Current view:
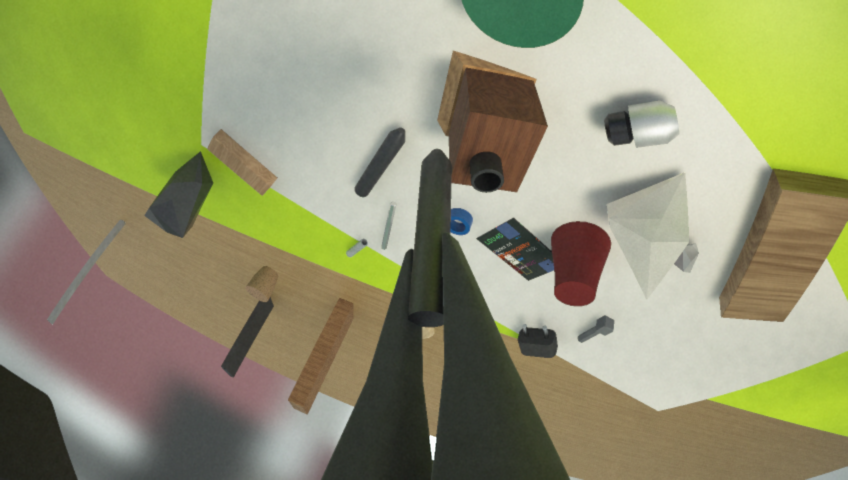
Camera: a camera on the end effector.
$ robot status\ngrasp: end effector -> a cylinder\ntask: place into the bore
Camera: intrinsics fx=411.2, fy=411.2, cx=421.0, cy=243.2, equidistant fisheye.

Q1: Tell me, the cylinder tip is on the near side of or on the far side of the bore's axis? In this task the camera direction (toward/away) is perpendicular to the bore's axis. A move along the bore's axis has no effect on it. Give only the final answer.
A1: near side
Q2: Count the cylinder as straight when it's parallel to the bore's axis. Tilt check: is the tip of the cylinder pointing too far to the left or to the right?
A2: right
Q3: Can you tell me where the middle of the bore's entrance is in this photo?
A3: (487, 181)
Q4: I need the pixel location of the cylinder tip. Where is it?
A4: (437, 153)
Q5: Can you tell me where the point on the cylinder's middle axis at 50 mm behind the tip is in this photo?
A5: (431, 258)
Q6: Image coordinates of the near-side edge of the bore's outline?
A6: (487, 172)
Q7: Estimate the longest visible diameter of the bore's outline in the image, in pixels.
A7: 27 px
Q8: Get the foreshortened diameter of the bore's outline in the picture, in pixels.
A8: 19 px
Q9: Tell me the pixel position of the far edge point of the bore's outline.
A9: (487, 191)
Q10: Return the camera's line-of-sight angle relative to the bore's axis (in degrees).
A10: 46°
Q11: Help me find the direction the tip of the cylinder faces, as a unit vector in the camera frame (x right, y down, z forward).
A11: [0.06, -0.82, 0.57]
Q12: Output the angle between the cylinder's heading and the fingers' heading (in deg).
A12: 4°
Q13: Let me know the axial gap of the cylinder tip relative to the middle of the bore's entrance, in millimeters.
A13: 10 mm
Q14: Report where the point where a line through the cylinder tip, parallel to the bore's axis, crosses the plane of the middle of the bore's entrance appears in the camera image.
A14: (437, 136)
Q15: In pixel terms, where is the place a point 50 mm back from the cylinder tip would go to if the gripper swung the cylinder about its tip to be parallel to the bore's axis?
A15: (436, 258)
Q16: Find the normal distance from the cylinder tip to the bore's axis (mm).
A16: 36 mm
